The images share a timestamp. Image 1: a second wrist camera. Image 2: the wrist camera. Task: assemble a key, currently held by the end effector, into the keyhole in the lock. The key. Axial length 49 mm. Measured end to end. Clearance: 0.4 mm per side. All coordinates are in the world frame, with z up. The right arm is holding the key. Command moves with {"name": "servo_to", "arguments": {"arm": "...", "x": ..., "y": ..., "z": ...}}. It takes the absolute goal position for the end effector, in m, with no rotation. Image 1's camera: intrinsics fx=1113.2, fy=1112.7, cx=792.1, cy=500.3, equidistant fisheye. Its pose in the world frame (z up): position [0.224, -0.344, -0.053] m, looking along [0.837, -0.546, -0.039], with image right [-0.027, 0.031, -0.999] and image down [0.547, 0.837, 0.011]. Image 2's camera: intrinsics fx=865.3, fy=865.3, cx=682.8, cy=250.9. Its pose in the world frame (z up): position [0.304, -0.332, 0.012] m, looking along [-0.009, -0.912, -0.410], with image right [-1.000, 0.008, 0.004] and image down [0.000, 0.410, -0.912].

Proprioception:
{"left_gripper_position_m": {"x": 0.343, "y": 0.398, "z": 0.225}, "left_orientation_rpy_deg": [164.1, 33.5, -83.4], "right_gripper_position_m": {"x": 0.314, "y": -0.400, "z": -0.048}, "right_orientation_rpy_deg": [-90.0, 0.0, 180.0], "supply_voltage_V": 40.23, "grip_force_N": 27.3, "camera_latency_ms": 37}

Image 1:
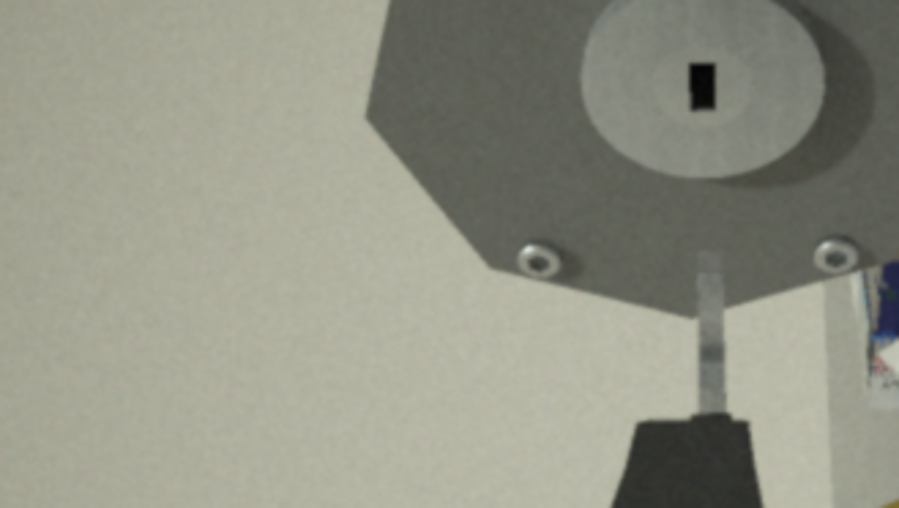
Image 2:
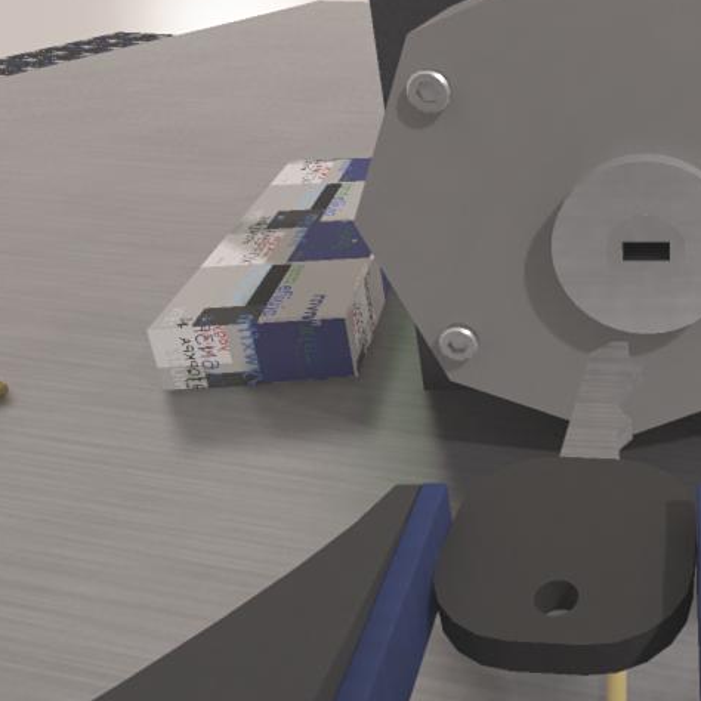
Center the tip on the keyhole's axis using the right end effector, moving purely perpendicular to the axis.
{"name": "servo_to", "arguments": {"arm": "right", "x": 0.311, "y": -0.400, "z": -0.046}}

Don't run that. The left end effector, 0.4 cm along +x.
{"name": "servo_to", "arguments": {"arm": "left", "x": 0.347, "y": 0.398, "z": 0.225}}
